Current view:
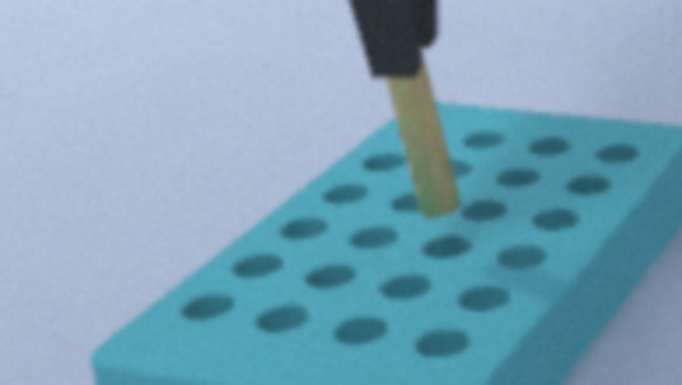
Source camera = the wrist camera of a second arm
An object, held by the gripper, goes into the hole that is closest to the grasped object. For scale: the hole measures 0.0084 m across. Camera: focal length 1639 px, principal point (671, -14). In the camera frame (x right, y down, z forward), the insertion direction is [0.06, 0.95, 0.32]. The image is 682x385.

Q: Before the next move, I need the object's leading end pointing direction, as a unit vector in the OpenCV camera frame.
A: [0.19, 0.94, 0.30]
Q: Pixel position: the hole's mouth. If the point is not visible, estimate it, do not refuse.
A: (447, 246)
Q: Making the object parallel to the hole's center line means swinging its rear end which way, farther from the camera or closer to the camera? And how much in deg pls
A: Closer, 2.3°
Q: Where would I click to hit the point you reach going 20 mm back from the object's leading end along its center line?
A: (413, 101)
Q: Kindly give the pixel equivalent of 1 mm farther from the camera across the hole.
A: 2.6
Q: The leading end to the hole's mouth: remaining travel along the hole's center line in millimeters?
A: 7.8 mm
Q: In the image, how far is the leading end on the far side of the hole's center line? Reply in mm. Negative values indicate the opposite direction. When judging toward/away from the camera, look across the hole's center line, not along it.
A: -1.5
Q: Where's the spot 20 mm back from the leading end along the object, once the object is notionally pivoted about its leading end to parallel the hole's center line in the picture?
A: (429, 99)
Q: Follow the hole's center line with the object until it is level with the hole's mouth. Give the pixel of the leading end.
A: (445, 250)
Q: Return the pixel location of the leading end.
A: (441, 208)
